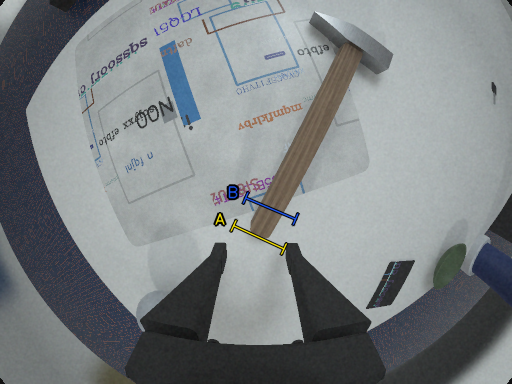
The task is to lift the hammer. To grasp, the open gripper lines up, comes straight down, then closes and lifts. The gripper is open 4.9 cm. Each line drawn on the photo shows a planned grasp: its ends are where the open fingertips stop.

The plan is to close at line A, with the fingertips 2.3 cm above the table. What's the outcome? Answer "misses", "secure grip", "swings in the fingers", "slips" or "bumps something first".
misses
